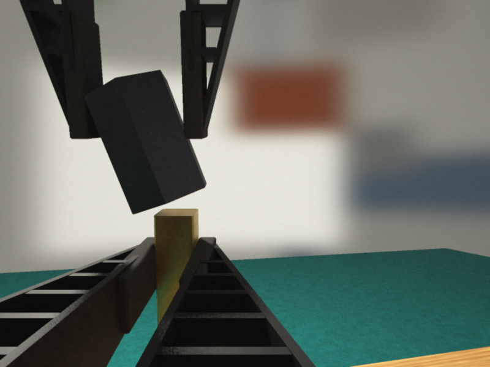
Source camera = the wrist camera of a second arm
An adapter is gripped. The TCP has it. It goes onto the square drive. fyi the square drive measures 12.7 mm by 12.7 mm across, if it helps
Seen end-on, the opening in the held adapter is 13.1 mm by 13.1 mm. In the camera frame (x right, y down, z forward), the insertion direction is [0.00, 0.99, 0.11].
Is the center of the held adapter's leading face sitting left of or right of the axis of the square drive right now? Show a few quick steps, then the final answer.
Leading end at (172, 198), square drive at (177, 212)
Gap along the axis ≈ 4.5 mm
Pushed straight on, it lands at (172, 211)
Its miss has a component of 4.5 px left
Scale that way ≈ 3.04 px/mm
Offset = 4.5 / 3.04 = 1.5 mm
Final answer: left

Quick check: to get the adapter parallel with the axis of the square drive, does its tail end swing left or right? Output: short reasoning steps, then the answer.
Leading end at (172, 198)
30 mm back along its center line: (138, 113)
If it were straight, that would be at (170, 107)
The difference has a component of 32.2 px left
At about 3.18 px/mm, that's 32.2 / 3.18 = 10.1 mm
Its tail end leans asin(10.1 / 30) = 20° that way, so its leading end points right
Final answer: right

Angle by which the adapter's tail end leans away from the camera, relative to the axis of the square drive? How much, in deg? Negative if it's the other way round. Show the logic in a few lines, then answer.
If it were straight, the adapter would be seen about 81° from end-on
It's seen about 87° from end-on
Its tail end leans 87 - 81 = 6° away from the camera, so its leading end points towards the camera
Final answer: 6

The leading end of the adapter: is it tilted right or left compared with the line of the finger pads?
right
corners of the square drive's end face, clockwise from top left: (153, 216), (162, 208), (198, 208), (193, 216)
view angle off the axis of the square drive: 79°
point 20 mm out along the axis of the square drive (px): (175, 152)
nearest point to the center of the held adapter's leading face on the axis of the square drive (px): (176, 198)
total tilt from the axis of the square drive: 20°
